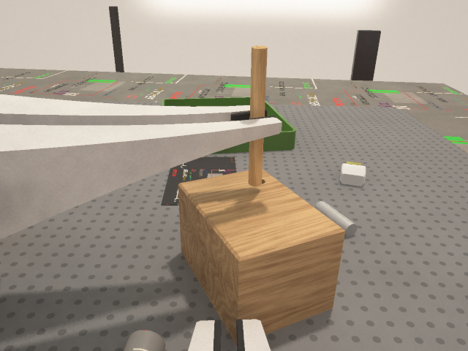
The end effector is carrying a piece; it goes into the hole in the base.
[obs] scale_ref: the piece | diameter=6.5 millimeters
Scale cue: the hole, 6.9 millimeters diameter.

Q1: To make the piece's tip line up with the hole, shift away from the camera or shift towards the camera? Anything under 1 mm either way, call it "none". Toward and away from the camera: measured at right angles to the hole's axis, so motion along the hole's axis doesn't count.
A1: away
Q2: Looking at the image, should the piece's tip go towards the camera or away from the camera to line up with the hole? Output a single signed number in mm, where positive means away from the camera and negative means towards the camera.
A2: 10
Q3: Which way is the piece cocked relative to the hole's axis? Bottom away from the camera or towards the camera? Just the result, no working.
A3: away
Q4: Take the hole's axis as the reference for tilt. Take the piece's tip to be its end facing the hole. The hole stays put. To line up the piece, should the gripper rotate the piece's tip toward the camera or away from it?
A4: Rotate the tip 5.1° toward the camera.
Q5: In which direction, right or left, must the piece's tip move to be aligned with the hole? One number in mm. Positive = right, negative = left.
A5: 2
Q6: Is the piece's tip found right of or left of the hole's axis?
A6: left
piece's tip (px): (255, 182)
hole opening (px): (258, 181)
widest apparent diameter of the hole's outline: 13 px
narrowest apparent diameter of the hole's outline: 6 px
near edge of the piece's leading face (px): (254, 186)
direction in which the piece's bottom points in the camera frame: [0.00, 0.87, 0.49]
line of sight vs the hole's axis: 64.6°
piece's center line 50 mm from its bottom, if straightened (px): (259, 78)
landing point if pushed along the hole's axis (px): (254, 189)
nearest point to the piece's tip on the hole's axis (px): (258, 174)
